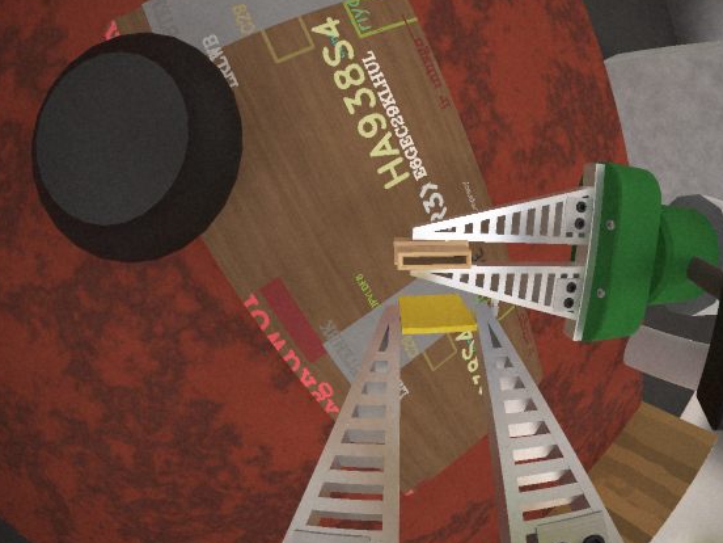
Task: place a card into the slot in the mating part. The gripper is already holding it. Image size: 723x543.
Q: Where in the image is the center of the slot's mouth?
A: (434, 260)
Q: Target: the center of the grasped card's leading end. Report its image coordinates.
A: (428, 297)
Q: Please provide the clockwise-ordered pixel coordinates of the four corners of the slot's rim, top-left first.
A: (402, 257), (466, 256), (466, 264), (402, 265)
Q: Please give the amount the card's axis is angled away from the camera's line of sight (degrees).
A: 20.1
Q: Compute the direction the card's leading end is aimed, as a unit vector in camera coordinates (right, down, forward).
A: [-0.04, -0.16, 0.99]
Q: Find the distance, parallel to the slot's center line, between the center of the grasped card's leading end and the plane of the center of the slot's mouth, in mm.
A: Hard to tell when looking along the axis: roughly 0 to 6 mm. A look from the side would settle it.
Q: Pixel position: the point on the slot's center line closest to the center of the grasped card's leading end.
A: (435, 261)
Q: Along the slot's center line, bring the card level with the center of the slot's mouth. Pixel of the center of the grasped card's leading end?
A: (428, 297)
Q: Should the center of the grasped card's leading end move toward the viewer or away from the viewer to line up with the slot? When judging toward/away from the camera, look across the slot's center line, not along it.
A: toward
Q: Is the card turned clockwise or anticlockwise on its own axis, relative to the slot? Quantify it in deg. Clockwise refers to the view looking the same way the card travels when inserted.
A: 0.0 degrees
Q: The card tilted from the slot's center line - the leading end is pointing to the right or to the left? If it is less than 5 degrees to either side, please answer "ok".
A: ok
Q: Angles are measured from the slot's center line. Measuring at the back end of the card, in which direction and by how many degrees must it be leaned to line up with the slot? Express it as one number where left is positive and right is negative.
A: +2.1°
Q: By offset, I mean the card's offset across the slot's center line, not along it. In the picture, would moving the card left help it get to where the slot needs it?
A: No
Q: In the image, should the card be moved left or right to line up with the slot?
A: Right
